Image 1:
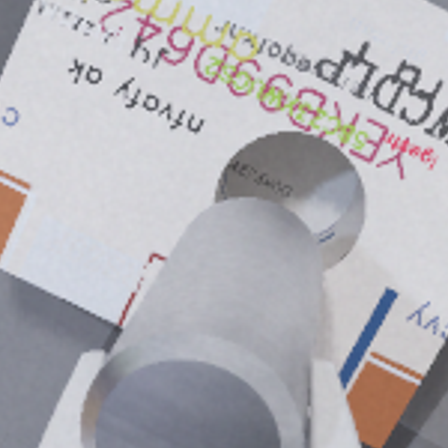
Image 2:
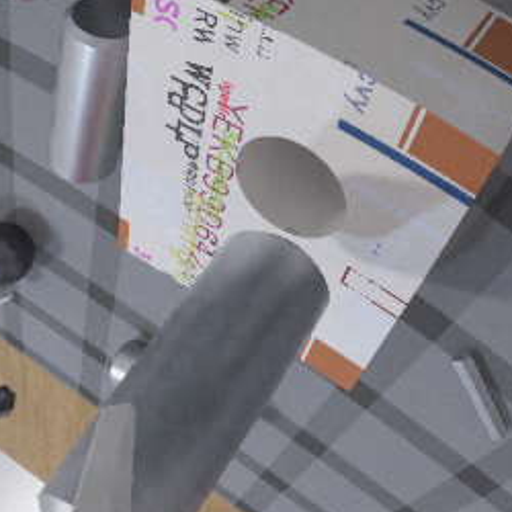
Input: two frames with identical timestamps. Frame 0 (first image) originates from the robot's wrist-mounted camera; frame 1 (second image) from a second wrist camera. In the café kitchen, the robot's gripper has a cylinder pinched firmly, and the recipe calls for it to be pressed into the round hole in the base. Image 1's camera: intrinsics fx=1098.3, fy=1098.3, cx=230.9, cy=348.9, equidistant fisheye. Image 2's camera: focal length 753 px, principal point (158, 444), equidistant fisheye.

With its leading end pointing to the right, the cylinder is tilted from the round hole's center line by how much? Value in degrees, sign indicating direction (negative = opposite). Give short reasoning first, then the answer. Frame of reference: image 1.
Leading end at (249, 267)
50 mm back along its center line: (204, 397)
If it were straight, that would be at (229, 388)
The difference has a component of 26.0 px to the left
At about 9.23 px/mm, that's 26.0 / 9.23 = 2.8 mm
Its back end leans asin(2.8 / 50) = 3° that way, so its leading end points to the right
So: 3
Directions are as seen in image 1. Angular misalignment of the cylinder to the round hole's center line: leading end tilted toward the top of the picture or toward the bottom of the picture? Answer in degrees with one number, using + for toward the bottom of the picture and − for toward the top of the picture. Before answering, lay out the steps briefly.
Leading end at (249, 267)
50 mm back along its center line: (204, 397)
If it were straight, that would be at (229, 388)
The difference has a component of 10.5 px toward the bottom of the picture
At about 8.59 px/mm, that's 10.5 / 8.59 = 1.2 mm
Its back end leans asin(1.2 / 50) = 1° that way, so its leading end points toward the top of the picture
So: -1
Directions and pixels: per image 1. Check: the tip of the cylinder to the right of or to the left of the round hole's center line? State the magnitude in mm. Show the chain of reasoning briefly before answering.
Leading end at (249, 267), round hole at (290, 206)
Gap along the axis ≈ 16.4 mm
Pushed straight in, it lands at (253, 241)
Its miss has a component of 36.1 px to the left
Scale that way ≈ 6.08 px/mm
Offset = 36.1 / 6.08 = 5.9 mm
So: Left, 5.9 mm
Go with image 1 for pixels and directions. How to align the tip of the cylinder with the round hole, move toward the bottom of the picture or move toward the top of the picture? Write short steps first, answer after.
Leading end at (249, 267), round hole at (290, 206)
Gap along the axis ≈ 16.4 mm
Pushed straight in, it lands at (253, 241)
Its miss has a component of 35.6 px toward the bottom of the picture
Scale that way ≈ 5.92 px/mm
Offset = 35.6 / 5.92 = 6.0 mm
So: Up
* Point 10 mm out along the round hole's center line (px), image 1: (289, 219)
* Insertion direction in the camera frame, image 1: [0.06, -0.33, 0.94]
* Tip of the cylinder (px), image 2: (280, 269)
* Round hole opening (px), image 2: (289, 188)
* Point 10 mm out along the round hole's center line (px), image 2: (263, 218)
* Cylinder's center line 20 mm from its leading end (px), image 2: (226, 346)
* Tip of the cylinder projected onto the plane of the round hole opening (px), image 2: (320, 217)
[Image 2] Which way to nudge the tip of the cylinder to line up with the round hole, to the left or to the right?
Left
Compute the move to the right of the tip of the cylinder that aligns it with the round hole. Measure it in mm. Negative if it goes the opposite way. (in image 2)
-8.4
